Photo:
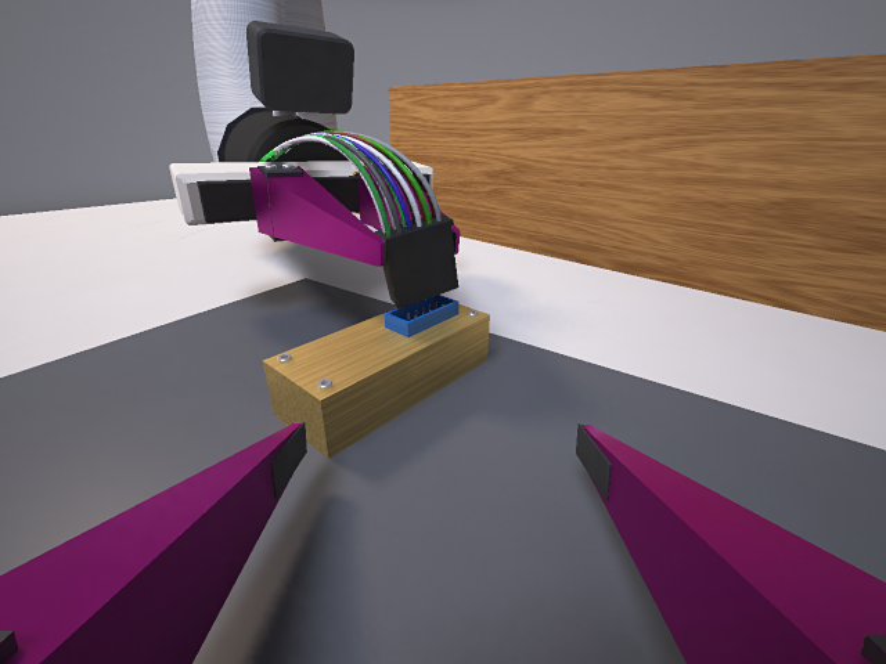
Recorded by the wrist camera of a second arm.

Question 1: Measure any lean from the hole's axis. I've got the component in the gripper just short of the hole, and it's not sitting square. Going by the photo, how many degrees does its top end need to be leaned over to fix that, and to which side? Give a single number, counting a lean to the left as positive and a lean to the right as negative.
-8°
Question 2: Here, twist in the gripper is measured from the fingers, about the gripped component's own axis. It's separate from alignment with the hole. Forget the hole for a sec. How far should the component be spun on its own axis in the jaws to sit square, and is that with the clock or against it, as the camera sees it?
9 degrees against the clock
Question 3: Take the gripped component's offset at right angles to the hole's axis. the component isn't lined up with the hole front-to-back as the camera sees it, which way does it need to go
forward, toward the camera
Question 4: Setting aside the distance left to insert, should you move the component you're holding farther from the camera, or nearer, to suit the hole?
Nearer
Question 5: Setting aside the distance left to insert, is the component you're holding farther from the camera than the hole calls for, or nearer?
Farther
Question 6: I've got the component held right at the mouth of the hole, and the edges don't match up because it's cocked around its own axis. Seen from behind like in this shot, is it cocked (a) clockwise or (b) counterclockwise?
a
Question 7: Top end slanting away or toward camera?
toward
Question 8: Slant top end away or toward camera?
away
